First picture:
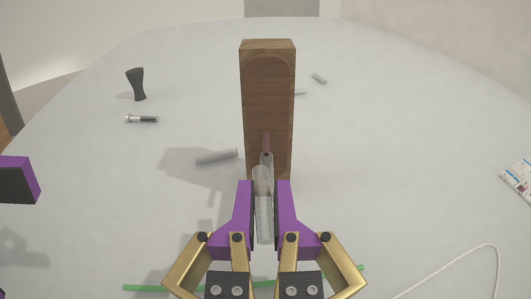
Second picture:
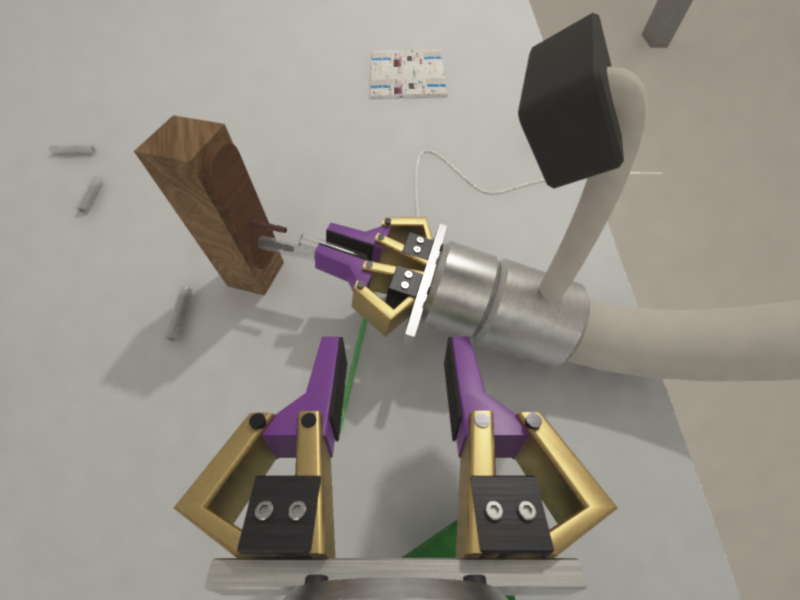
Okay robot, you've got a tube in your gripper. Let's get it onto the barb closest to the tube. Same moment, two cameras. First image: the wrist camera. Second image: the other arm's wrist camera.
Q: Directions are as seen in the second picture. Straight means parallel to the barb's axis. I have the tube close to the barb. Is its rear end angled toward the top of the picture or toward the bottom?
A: Bottom
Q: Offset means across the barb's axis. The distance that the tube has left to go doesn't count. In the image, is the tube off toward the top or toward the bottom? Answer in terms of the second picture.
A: Bottom
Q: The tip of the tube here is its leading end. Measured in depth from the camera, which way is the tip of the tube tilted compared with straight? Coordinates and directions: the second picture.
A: Toward the camera
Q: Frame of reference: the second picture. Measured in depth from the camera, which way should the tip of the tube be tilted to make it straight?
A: Away from the camera
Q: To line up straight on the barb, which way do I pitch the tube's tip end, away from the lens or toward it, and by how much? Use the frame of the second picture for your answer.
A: Away from the lens, 16°
